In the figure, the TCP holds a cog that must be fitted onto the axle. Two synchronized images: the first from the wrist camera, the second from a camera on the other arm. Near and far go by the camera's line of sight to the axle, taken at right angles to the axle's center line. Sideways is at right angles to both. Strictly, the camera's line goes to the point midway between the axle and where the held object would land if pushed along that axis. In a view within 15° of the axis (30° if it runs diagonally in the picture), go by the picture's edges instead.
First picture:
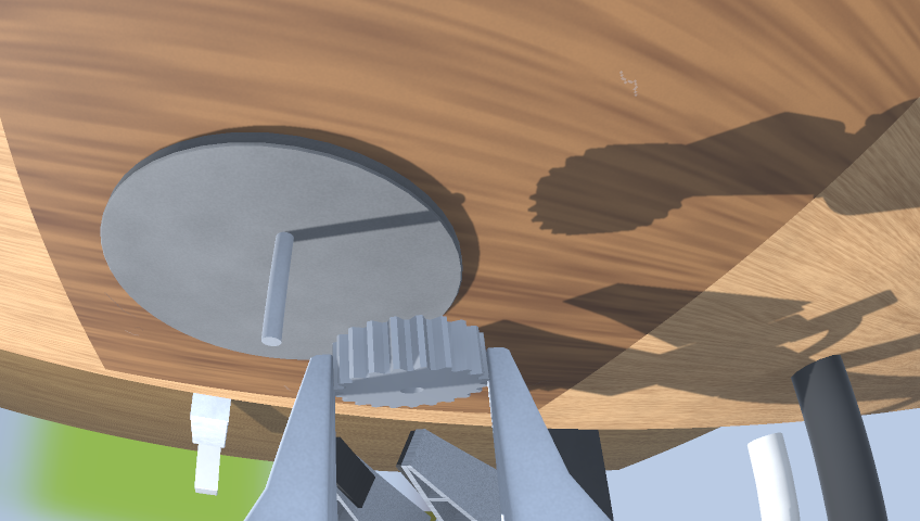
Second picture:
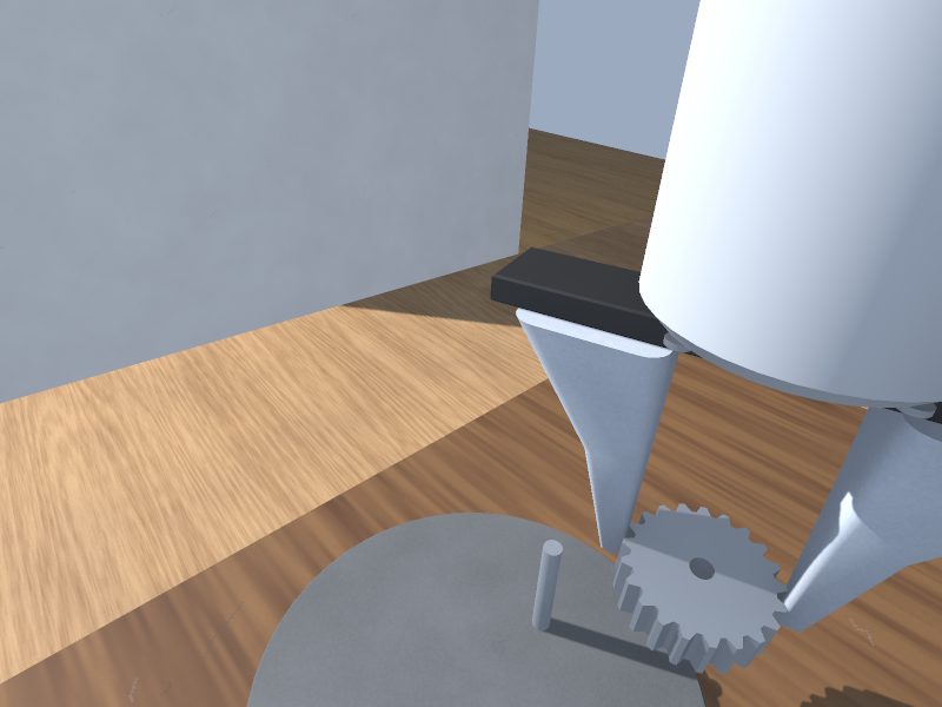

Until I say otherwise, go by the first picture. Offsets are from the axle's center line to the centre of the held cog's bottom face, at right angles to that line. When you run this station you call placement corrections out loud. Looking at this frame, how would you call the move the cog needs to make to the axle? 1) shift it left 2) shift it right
1

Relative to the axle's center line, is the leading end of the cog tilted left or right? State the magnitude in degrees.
Left, 3°

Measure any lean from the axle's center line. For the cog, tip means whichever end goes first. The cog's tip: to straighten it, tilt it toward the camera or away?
Away, by 6°.

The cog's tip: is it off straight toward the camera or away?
Toward, by 6°.

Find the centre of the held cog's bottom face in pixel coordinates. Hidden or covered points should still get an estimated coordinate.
[408, 344]

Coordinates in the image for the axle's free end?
[271, 341]

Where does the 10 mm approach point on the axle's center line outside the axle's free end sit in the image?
[267, 378]

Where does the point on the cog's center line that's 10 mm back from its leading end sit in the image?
[411, 384]

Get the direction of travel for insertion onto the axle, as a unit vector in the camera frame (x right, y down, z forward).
[-0.08, -0.82, 0.57]

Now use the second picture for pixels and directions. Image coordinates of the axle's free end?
[552, 547]

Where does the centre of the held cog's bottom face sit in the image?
[689, 594]

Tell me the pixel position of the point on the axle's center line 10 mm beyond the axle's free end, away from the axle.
[557, 521]

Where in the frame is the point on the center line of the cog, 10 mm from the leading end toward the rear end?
[700, 572]

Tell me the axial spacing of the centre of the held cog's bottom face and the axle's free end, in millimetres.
2 mm

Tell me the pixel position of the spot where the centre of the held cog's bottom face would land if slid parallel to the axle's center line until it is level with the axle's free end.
[687, 600]

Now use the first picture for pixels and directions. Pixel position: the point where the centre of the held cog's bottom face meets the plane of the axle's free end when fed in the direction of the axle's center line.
[408, 336]

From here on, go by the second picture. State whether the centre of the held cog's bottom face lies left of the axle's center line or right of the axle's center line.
Right

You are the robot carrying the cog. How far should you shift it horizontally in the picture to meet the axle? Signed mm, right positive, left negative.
-35 mm
